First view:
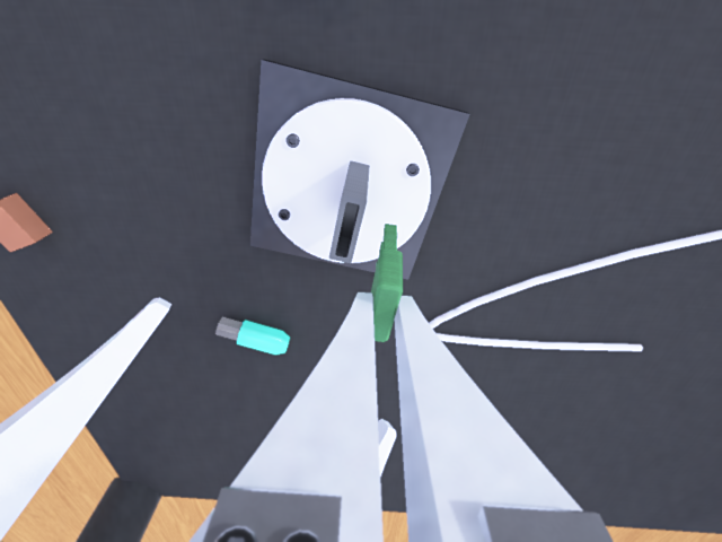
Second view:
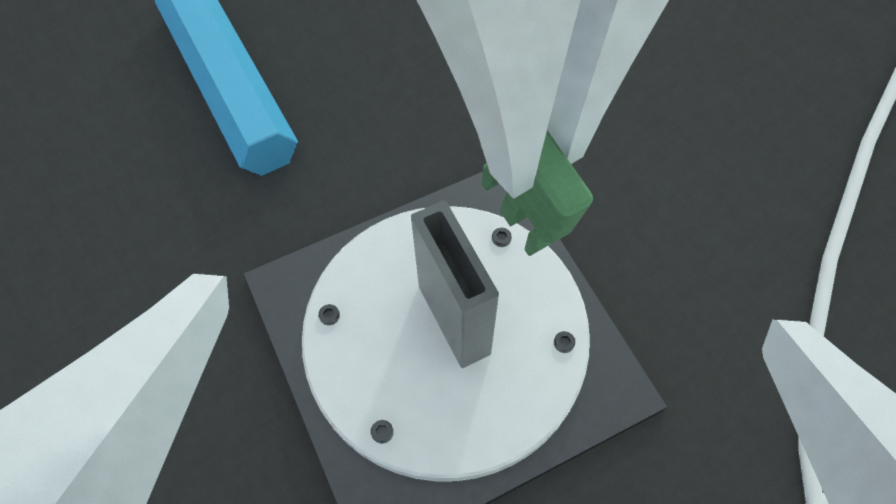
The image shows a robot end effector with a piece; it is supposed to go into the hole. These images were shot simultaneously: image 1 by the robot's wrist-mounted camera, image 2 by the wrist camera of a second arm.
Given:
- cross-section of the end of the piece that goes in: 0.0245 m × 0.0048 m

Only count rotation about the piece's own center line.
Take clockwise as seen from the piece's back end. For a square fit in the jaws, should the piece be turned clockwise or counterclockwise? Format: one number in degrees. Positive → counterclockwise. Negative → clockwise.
+3

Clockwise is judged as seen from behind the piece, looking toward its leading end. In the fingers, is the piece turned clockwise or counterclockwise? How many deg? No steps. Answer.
Clockwise, 3°

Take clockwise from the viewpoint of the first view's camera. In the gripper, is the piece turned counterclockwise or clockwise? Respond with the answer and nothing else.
Clockwise

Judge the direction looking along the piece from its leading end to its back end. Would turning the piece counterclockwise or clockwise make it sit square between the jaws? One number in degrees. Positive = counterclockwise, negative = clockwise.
-3
